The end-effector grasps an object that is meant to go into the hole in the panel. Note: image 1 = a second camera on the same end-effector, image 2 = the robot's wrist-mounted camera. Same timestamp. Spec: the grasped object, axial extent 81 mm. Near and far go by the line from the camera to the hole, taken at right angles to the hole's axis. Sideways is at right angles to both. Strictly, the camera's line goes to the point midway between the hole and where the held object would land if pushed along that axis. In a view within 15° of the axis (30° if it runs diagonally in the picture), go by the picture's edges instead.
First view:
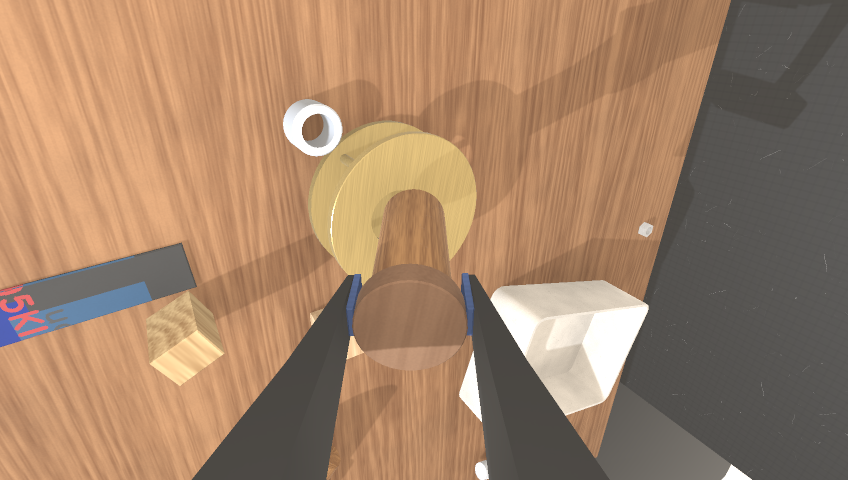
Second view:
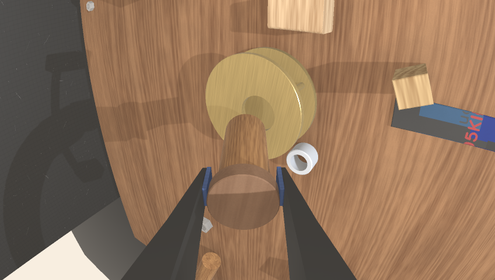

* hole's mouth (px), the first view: (397, 217)
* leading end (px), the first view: (413, 217)
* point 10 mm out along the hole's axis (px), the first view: (406, 224)
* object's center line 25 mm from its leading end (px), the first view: (413, 243)
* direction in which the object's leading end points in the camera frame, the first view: [0.00, -0.47, 0.88]
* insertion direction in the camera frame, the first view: [-0.52, -0.39, 0.76]
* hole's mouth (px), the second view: (257, 114)
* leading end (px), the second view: (245, 132)
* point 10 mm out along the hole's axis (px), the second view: (250, 118)
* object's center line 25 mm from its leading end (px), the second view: (245, 149)
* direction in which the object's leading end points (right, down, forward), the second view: [0.00, -0.47, 0.88]
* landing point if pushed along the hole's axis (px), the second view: (258, 123)
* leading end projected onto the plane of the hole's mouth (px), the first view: (395, 204)
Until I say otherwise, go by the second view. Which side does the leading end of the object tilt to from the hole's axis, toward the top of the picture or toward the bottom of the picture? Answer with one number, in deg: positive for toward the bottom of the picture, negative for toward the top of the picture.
-20
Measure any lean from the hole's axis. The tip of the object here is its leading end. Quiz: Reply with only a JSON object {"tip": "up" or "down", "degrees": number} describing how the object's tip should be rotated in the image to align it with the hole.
{"tip": "down", "degrees": 20}
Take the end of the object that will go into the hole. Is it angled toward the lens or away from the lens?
Away from the lens
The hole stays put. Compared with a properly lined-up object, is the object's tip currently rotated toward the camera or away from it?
The tip is rotated 25° away from the camera.
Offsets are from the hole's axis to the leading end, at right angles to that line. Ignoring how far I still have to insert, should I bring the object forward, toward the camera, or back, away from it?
I should bring it forward.
